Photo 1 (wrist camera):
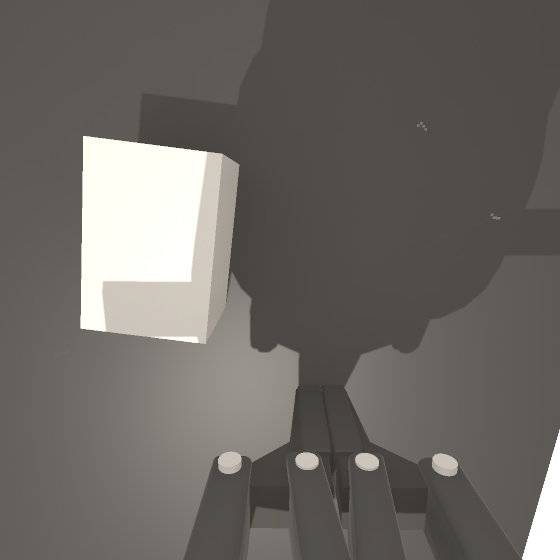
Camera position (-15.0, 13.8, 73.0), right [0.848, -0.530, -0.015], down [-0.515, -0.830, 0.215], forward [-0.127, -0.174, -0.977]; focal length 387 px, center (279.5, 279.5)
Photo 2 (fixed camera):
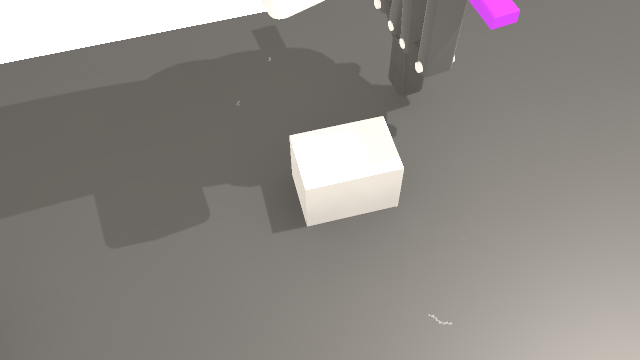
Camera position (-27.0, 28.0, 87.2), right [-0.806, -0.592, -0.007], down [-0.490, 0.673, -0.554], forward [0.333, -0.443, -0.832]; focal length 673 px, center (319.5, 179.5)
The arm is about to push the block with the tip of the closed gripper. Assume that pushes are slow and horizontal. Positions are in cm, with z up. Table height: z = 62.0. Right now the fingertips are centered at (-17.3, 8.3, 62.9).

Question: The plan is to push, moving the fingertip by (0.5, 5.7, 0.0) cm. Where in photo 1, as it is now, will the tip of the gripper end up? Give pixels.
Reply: (223, 226)

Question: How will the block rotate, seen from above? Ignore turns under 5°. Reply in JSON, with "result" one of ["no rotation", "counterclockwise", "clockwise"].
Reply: {"result": "counterclockwise"}
